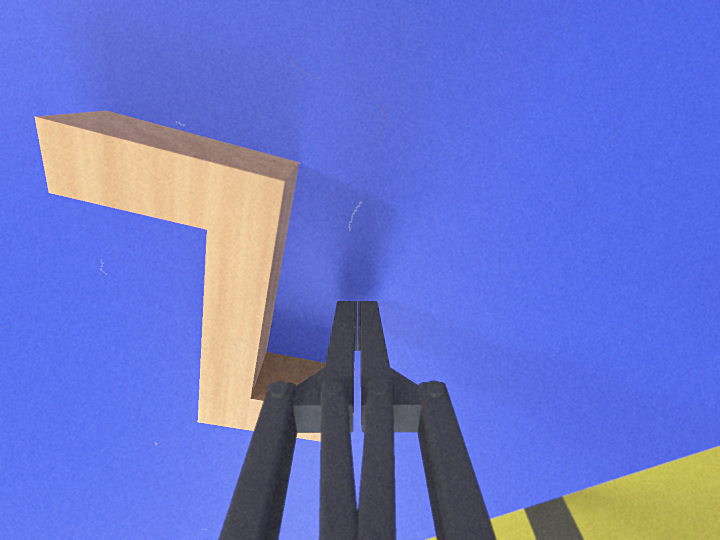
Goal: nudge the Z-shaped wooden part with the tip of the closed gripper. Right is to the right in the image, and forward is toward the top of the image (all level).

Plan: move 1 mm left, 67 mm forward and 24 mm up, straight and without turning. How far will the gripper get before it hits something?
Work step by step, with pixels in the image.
Path of the gripper's tip: (357, 312) to (352, 147)
Height above the table: 7 mm to 30 mm
Nothing is in the way.
Answer: All the way

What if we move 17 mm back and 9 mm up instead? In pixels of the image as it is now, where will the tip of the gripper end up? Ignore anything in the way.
(357, 360)

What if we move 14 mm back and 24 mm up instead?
(357, 382)
